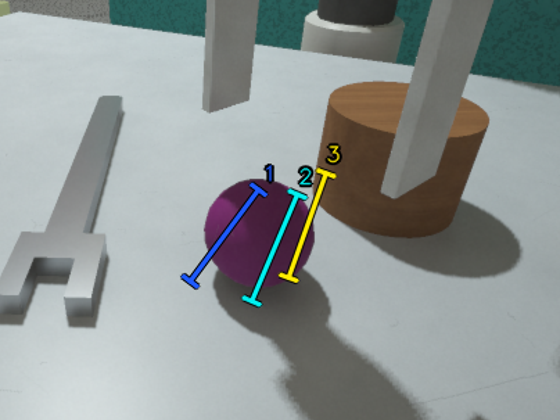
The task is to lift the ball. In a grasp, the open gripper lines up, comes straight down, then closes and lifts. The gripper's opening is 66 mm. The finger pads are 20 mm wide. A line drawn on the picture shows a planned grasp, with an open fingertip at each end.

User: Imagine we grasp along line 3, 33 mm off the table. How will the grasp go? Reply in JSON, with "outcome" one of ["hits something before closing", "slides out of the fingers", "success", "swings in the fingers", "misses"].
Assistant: {"outcome": "slides out of the fingers"}
